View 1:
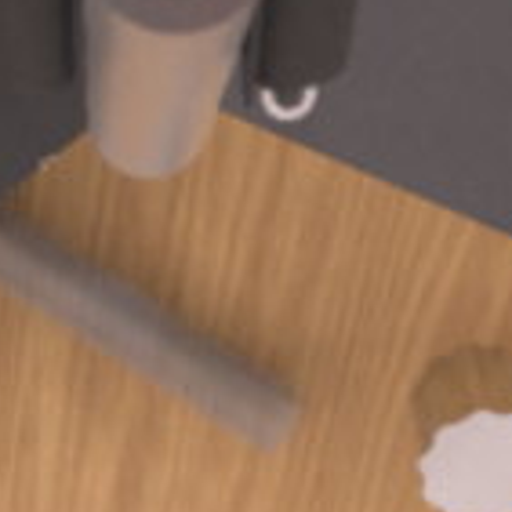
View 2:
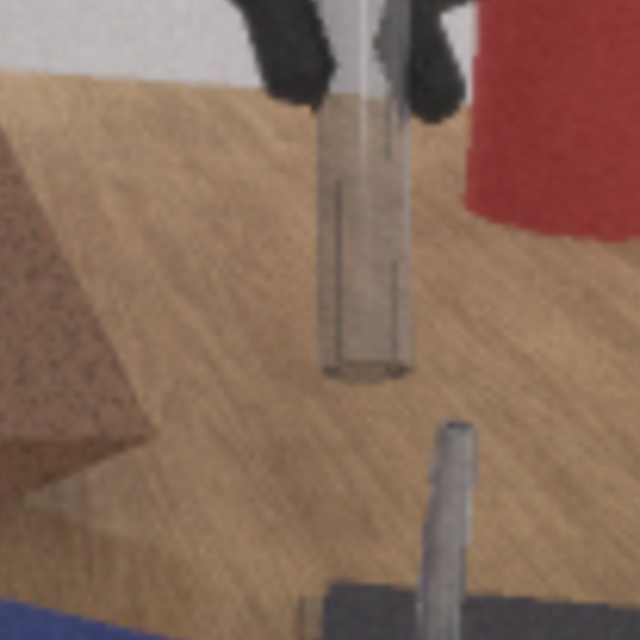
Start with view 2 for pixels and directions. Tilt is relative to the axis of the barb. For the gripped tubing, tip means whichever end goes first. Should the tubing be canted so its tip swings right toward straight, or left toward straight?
Left

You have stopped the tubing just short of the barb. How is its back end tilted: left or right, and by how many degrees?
Left, 7°

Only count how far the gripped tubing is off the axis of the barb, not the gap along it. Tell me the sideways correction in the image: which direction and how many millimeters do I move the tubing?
Right, 11.3 mm

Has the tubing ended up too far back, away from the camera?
No

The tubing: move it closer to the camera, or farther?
Farther

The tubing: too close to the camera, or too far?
Too close

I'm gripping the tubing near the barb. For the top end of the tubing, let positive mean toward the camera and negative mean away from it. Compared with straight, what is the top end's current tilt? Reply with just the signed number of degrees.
-29
